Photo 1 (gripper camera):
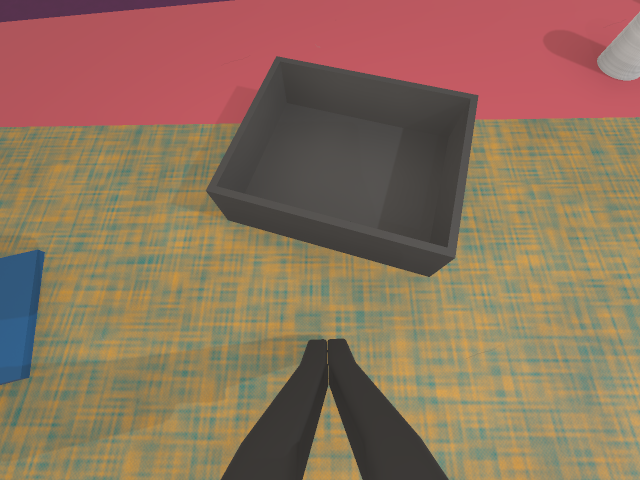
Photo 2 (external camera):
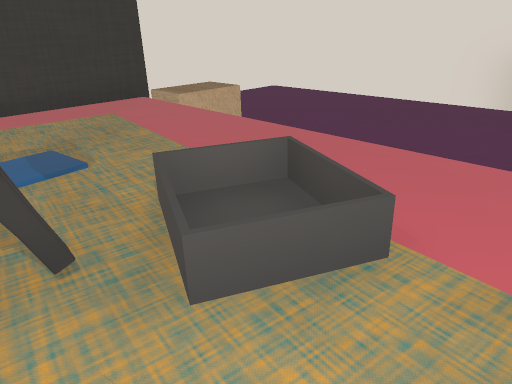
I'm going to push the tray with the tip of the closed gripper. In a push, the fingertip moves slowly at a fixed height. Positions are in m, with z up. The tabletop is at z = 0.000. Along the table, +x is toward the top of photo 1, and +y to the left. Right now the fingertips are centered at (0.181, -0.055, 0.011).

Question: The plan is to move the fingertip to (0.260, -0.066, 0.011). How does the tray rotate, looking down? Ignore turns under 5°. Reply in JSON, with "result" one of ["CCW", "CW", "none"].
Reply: {"result": "none"}
